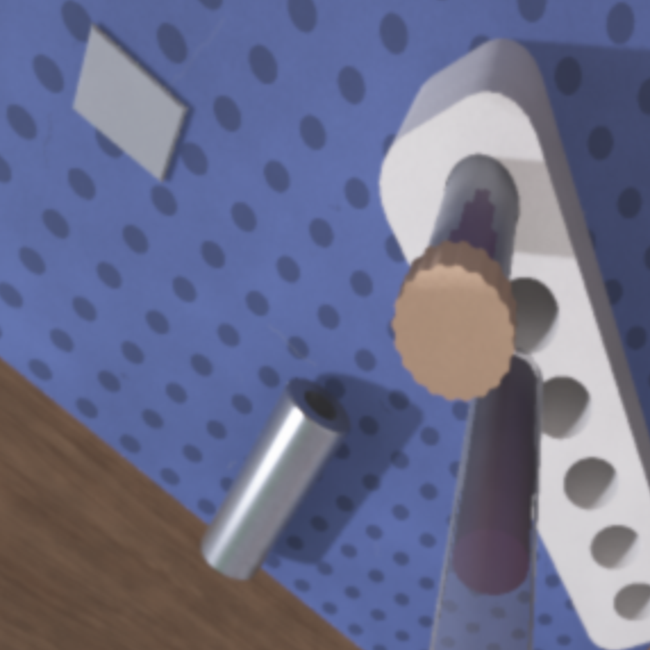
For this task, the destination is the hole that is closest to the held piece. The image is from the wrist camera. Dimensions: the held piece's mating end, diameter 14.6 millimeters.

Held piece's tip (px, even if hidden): (509, 382)
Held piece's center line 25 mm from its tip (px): (502, 445)
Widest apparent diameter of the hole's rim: 78 px
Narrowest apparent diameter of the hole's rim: 67 px
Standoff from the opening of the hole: 22.2 mm
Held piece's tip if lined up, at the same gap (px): (522, 362)
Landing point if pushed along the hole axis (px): (513, 336)
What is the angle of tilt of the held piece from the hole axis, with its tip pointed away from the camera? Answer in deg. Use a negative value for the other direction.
0
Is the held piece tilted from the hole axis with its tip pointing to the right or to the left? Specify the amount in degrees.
0°
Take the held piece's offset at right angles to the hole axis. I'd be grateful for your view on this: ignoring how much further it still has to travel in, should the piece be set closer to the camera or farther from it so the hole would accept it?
closer
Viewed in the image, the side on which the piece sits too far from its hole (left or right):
Left
